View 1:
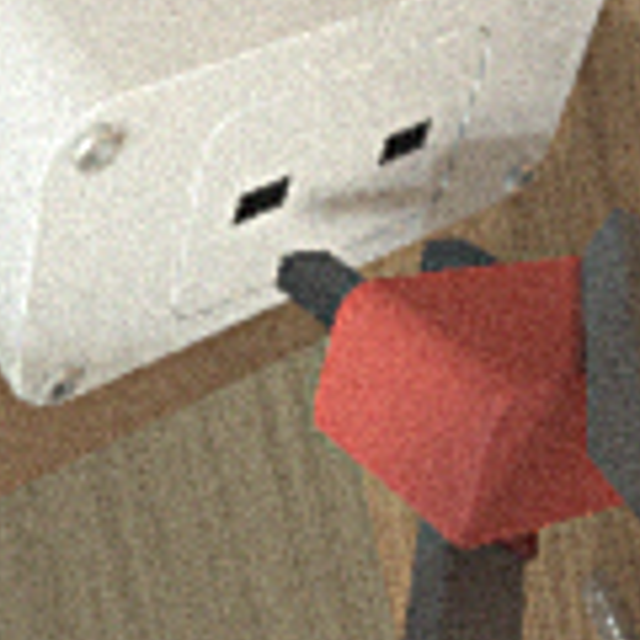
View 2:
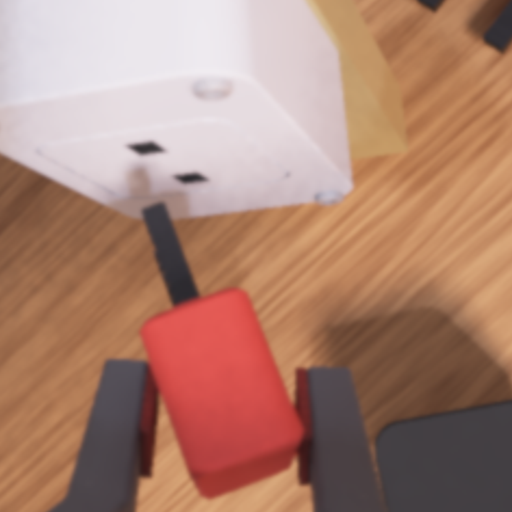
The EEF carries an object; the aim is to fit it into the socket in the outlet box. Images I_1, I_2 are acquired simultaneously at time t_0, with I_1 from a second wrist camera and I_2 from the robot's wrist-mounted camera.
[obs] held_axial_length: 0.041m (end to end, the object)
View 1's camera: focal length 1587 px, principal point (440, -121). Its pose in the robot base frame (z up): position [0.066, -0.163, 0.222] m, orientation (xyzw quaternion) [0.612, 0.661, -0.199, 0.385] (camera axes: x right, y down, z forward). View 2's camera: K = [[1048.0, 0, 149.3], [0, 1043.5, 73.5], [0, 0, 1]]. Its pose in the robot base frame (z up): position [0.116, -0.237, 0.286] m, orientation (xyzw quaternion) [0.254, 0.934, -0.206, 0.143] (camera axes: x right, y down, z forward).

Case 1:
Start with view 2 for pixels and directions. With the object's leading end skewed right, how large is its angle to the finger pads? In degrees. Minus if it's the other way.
-22.2
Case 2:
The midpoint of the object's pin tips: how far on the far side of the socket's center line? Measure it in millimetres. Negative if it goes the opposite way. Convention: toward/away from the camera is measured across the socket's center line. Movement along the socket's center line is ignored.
-3.3
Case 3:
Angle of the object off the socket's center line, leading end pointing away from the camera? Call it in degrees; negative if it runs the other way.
+6.9
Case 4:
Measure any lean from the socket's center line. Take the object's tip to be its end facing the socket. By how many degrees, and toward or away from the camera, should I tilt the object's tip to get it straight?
6.9 degrees, toward the camera.
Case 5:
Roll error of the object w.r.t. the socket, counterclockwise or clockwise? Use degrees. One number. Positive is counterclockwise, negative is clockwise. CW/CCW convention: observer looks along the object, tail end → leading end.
-17.9
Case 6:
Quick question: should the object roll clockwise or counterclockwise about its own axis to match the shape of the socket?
Counterclockwise
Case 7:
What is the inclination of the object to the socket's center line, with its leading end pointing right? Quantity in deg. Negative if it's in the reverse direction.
-17.3
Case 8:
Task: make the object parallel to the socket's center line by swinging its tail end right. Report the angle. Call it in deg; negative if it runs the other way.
-17.3
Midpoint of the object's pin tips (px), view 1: (370, 258)
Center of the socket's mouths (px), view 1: (336, 170)
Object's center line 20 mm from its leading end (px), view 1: (486, 338)
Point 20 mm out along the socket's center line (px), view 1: (437, 283)
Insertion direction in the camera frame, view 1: [-0.62, -0.55, 0.56]
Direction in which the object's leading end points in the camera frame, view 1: [-0.65, -0.27, 0.71]
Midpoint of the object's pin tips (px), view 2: (159, 231)
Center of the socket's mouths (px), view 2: (169, 164)
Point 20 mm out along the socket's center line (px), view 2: (175, 277)
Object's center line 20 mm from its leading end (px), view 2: (200, 342)
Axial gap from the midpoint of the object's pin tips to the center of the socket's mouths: 12.6 mm
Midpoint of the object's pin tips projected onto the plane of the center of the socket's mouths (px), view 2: (155, 159)
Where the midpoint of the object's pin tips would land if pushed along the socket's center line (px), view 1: (308, 187)
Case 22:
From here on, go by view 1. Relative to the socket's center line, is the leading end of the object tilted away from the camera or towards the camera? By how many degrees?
15.2° away
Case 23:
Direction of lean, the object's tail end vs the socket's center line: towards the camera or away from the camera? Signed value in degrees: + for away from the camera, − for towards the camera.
-15.2
